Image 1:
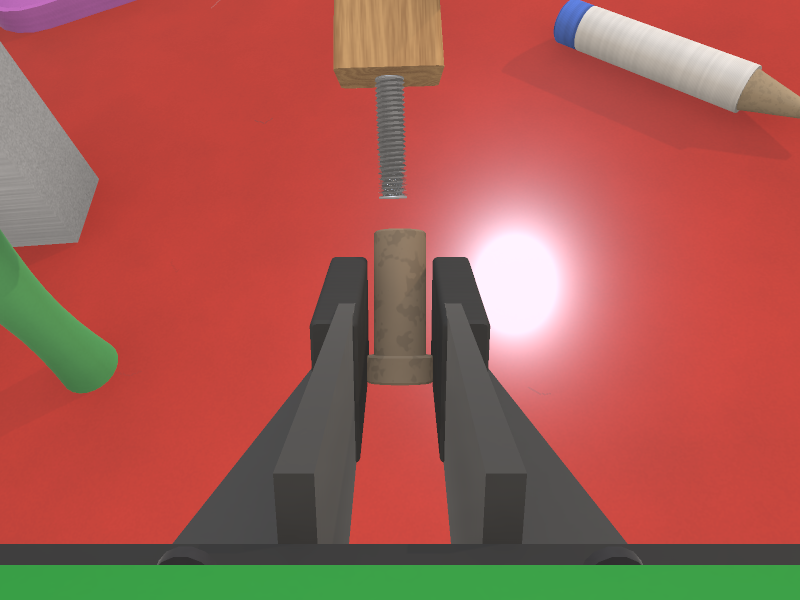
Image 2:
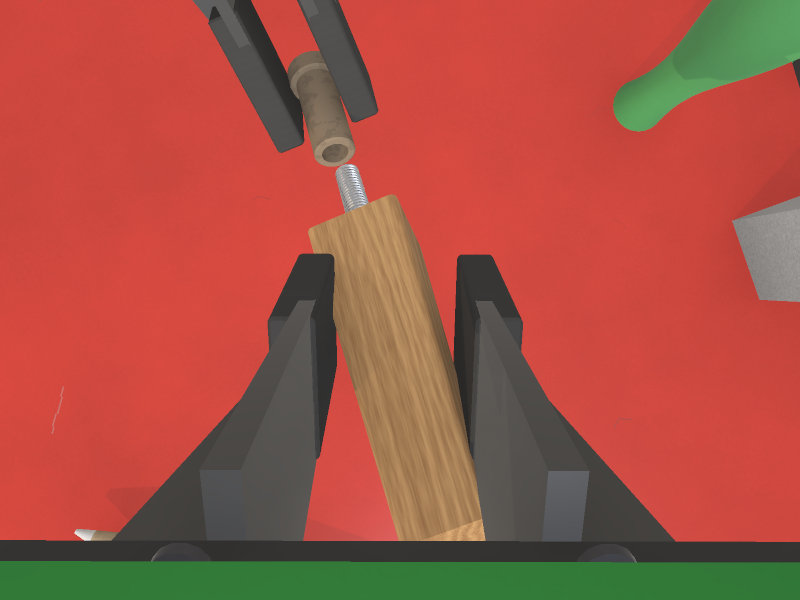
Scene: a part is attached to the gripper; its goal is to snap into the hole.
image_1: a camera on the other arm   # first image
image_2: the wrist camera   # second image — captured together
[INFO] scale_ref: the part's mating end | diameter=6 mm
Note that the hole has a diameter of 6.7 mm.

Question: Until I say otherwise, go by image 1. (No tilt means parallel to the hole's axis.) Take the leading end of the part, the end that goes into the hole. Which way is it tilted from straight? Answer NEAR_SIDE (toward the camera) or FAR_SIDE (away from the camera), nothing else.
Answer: FAR_SIDE
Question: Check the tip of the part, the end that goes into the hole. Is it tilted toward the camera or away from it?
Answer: Away from it
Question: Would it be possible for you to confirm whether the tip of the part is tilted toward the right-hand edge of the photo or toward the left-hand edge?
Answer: It is tilted toward the right-hand edge.
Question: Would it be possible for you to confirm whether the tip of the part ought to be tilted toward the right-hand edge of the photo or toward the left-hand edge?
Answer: It ought to be tilted toward the left-hand edge.
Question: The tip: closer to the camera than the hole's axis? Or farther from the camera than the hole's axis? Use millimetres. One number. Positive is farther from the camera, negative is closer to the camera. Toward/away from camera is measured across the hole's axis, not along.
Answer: 0.4
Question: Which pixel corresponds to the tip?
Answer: x=393, y=198
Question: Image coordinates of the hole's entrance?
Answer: x=399, y=231
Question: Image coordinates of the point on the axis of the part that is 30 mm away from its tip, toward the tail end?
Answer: x=388, y=45
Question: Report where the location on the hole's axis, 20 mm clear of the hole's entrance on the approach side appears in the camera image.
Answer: x=399, y=133
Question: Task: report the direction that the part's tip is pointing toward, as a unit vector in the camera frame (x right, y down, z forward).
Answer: [0.03, 0.99, 0.12]
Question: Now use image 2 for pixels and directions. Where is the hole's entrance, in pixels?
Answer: x=335, y=153
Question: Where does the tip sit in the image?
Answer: x=346, y=172
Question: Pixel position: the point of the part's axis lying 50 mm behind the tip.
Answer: x=393, y=332
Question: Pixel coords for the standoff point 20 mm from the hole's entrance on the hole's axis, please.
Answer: x=352, y=216
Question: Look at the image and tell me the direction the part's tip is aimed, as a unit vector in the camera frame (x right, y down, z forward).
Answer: [-0.23, -0.75, 0.61]
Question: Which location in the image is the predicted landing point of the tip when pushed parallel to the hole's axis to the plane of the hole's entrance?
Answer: x=341, y=152
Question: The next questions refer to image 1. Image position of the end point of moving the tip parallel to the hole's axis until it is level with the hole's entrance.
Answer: x=393, y=232
